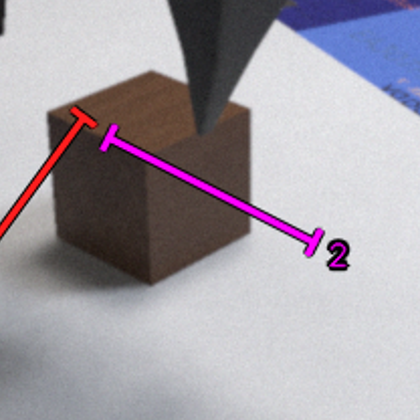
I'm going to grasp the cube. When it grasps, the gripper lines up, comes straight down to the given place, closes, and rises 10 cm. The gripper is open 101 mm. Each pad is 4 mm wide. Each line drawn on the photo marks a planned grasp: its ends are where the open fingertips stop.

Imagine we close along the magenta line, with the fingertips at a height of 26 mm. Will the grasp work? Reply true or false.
true
